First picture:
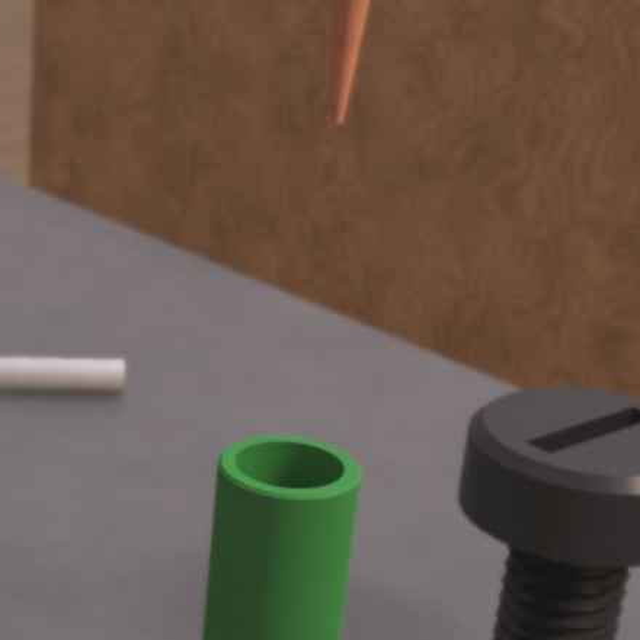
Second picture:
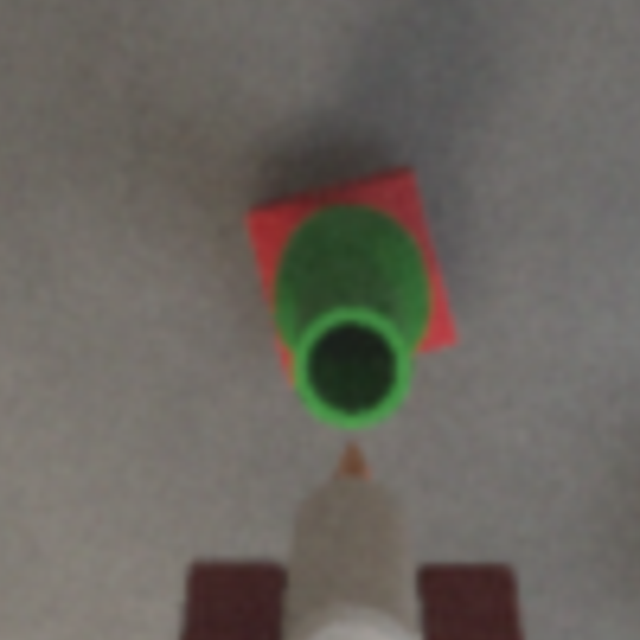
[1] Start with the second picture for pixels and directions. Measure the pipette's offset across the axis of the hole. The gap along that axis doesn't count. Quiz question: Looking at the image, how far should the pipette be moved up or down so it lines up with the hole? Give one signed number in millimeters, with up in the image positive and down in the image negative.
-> +1 mm
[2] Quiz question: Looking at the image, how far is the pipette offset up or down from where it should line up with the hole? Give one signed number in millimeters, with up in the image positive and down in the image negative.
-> -1 mm
